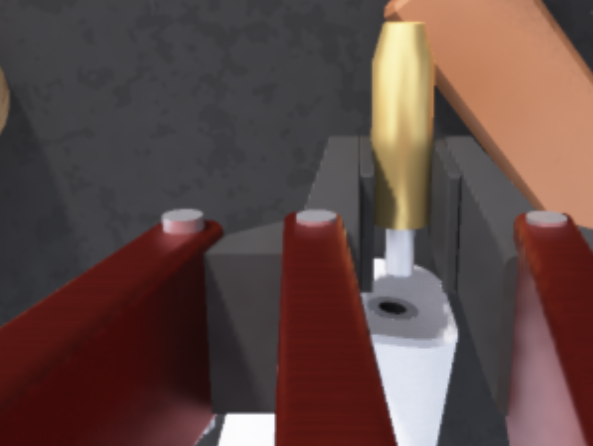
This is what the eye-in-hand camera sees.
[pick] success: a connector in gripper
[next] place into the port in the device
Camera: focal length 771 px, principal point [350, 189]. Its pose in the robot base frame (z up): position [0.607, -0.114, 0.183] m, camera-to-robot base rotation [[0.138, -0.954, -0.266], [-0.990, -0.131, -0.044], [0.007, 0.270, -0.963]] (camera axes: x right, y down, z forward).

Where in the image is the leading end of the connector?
[399, 274]
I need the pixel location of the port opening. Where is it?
[392, 308]
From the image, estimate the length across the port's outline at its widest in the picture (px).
29 px
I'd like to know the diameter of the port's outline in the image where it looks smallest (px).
12 px
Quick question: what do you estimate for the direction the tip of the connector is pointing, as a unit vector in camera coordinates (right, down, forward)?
[0.00, 0.96, 0.27]
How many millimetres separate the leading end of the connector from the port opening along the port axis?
8 mm
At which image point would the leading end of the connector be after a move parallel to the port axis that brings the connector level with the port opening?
[392, 312]
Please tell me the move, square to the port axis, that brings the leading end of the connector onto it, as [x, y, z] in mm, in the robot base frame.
[0.0, -0.1, -2.2]
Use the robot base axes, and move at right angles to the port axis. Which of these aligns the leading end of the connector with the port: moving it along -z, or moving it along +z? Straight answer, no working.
-z
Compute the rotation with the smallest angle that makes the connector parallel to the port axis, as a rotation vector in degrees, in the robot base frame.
[0, 0, -8]
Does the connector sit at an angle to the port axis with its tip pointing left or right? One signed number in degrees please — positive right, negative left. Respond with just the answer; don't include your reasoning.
8
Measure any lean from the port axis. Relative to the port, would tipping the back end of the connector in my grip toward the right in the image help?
Yes
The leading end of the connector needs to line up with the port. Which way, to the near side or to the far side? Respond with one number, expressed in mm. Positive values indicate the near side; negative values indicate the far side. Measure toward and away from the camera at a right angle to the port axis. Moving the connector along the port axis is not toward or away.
-2
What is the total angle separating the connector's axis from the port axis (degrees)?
8 deg
